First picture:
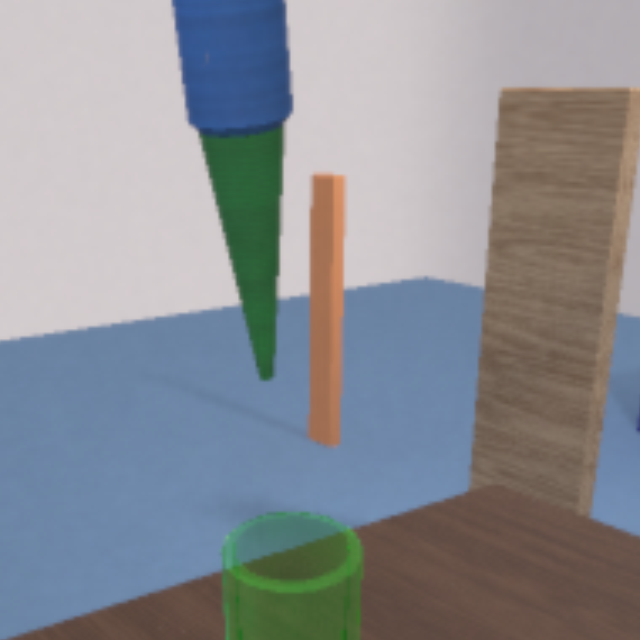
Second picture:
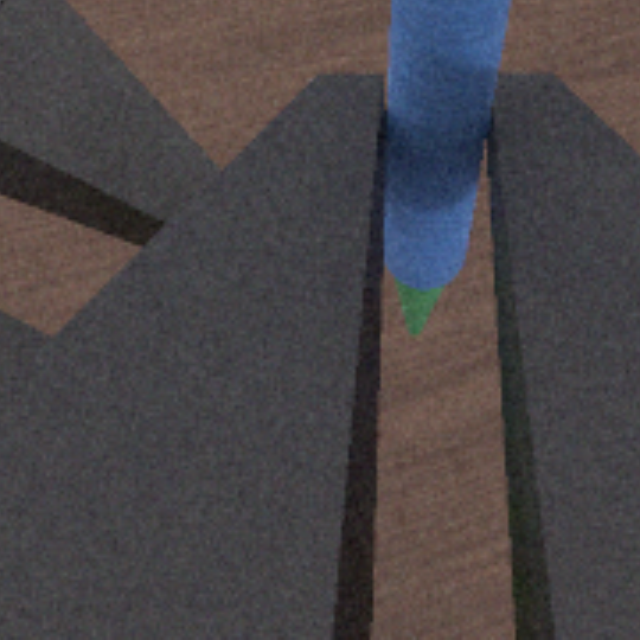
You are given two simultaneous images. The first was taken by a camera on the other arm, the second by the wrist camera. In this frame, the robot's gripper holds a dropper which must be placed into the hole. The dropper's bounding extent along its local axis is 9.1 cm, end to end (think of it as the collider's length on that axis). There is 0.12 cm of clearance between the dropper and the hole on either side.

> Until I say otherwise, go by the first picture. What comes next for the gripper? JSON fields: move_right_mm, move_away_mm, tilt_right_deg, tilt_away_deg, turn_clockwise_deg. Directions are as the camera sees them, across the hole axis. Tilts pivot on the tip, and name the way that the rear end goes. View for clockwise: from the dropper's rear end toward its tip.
{"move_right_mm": 2.3, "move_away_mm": -26.9, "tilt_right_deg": 4, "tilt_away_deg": 1, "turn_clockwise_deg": 0}
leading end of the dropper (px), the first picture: (266, 377)
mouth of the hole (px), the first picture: (291, 546)
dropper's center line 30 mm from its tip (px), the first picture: (239, 104)
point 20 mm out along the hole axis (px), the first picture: (289, 357)
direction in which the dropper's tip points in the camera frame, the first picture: [0.09, 0.82, 0.57]
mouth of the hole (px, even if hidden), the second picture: (239, 294)
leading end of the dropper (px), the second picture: (414, 330)
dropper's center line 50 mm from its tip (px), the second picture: (432, 165)
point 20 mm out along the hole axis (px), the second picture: (226, 249)
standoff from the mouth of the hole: 5.8 mm
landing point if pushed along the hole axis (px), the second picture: (412, 341)
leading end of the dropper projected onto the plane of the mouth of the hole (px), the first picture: (267, 421)
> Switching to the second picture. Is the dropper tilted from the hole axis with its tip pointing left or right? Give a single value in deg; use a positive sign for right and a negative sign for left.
-1
